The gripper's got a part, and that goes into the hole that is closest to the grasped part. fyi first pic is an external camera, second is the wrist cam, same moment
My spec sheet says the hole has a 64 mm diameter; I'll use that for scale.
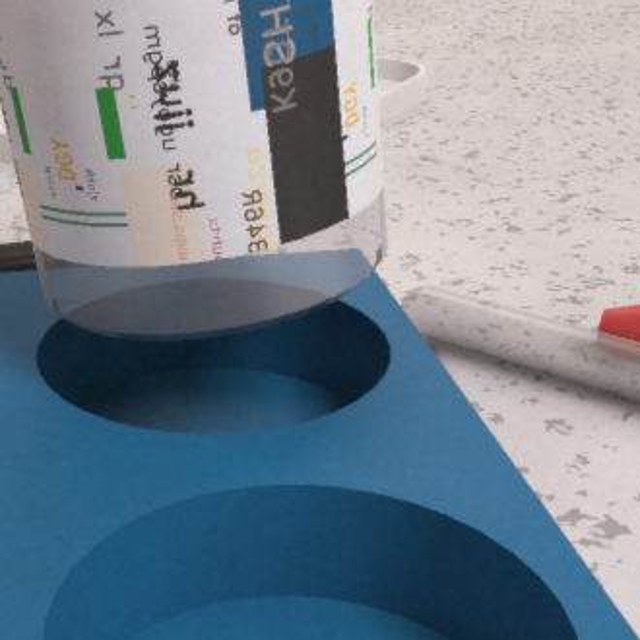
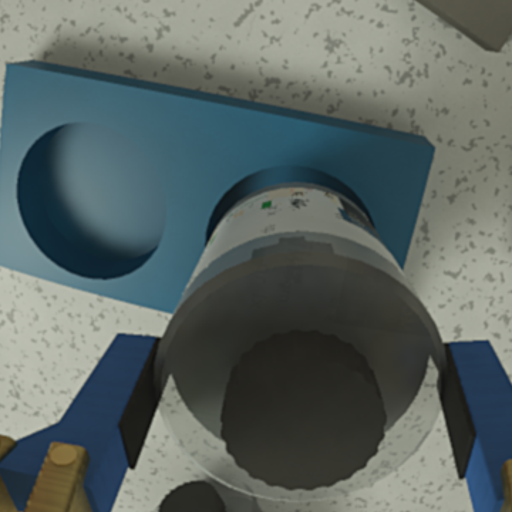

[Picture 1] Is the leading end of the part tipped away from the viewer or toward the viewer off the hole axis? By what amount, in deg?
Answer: 1° toward

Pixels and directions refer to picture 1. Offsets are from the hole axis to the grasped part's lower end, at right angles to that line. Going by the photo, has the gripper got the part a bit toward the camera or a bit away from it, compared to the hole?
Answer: A bit away from the camera, 2.4 mm.

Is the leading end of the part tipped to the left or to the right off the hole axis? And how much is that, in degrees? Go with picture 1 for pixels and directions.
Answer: 7° right

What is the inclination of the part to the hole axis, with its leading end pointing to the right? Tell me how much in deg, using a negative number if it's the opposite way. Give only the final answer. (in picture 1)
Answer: 7

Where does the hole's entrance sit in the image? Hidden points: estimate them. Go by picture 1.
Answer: (212, 345)

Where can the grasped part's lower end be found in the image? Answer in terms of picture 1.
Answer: (214, 271)

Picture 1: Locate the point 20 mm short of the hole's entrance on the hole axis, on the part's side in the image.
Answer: (211, 240)

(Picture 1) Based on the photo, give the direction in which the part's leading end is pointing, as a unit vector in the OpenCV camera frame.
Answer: [0.16, 0.85, 0.50]

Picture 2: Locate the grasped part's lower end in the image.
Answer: (294, 267)

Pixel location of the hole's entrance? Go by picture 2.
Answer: (290, 249)

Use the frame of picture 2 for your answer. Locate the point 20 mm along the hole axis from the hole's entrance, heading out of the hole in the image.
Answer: (287, 272)

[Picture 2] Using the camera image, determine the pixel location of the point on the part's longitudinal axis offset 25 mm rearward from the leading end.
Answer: (296, 292)

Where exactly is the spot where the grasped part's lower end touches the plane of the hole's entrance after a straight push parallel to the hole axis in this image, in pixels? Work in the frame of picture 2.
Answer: (296, 252)

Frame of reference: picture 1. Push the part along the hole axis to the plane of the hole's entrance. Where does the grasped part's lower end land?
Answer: (214, 340)

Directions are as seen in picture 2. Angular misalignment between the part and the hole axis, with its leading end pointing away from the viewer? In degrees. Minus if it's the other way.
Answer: 7

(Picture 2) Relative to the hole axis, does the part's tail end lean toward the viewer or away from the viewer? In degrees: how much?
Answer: 7° toward
